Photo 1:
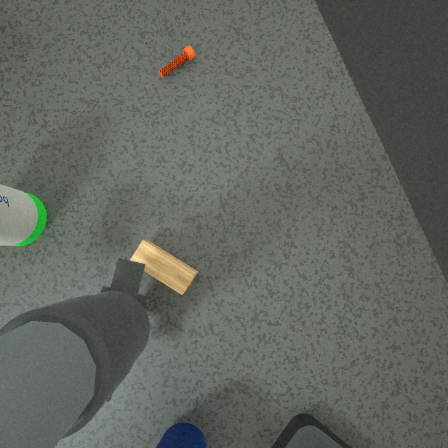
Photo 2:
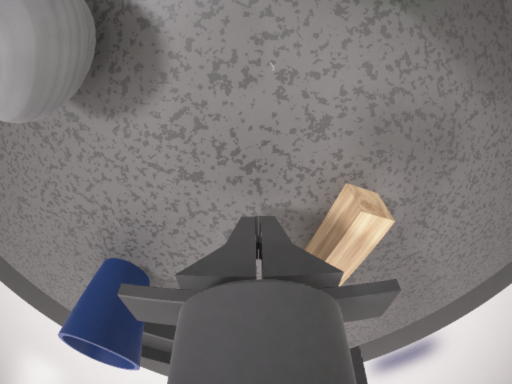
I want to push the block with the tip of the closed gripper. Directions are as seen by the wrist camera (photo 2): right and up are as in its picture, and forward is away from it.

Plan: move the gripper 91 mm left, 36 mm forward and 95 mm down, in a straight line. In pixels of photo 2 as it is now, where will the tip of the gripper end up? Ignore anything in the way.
[142, 332]

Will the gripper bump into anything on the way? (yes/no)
yes
